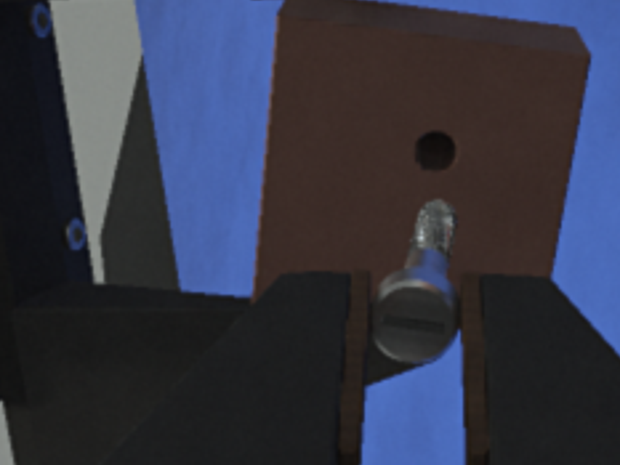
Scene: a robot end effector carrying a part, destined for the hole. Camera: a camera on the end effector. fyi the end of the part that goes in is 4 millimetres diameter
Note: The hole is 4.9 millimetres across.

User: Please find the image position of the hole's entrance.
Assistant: (436, 152)
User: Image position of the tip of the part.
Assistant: (438, 218)
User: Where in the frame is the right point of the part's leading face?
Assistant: (457, 217)
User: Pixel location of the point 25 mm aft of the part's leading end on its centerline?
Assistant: (415, 314)
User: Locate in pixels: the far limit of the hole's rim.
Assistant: (437, 171)
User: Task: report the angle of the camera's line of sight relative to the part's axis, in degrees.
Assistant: 20°
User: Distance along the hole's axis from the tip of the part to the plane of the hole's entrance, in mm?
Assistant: 23 mm
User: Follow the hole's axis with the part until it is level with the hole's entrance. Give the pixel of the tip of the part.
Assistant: (436, 155)
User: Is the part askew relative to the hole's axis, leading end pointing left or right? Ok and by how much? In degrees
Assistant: right, 5°
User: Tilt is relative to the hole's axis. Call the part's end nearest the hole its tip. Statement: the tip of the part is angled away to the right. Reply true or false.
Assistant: true
